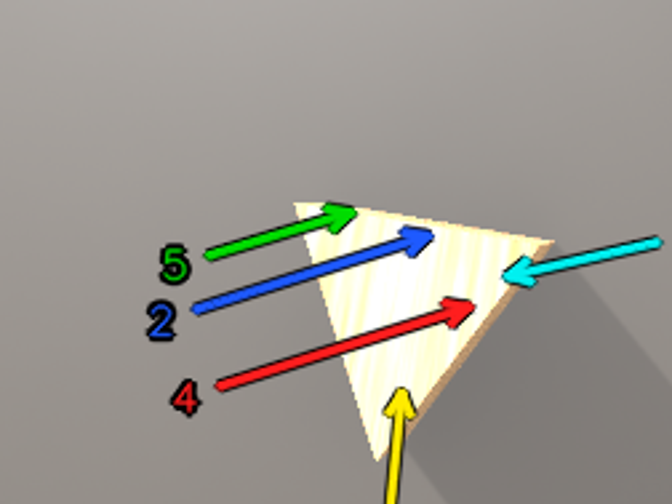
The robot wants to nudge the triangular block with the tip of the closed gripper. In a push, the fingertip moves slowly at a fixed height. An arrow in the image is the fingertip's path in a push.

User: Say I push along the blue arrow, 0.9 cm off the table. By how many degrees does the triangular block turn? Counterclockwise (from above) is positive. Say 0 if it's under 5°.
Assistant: -43
